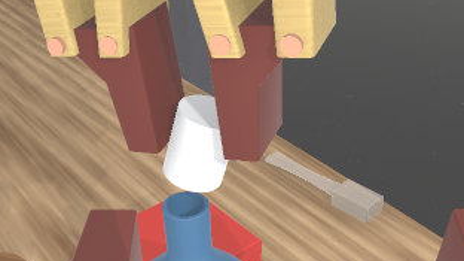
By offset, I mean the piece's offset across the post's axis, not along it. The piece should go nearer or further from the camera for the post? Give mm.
Nearer, 5.0 mm.
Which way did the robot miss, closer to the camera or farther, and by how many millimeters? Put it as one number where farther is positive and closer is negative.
+5.0 mm
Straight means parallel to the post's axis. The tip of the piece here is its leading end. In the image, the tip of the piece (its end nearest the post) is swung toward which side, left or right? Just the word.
left
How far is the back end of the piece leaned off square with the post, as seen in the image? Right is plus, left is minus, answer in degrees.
16.5°
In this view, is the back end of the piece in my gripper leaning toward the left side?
No
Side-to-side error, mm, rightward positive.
2.4 mm
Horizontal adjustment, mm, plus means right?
-2.4 mm
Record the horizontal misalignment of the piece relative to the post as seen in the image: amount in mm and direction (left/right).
2.4 mm right
